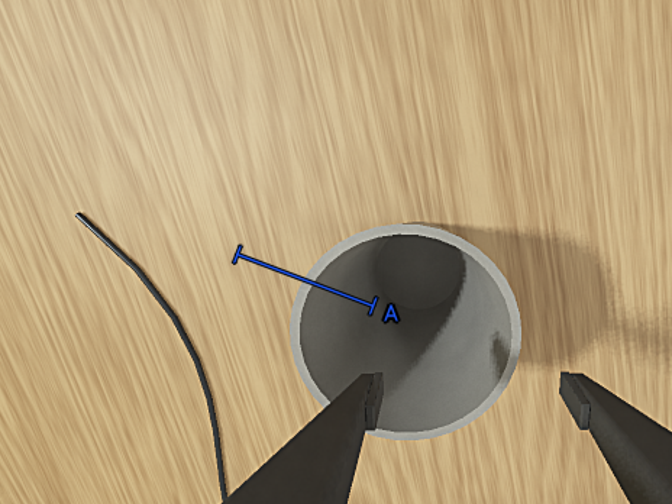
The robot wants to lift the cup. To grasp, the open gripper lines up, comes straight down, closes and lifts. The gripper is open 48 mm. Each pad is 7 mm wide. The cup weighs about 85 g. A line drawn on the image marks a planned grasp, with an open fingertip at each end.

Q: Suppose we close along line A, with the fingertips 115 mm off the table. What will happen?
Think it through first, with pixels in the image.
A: Open fingertips: (237, 254) and (373, 306)
Way in: clear.
Between the pads: nothing. They close 4 mm short of it.
Answer: The fingers miss it, and close on air.
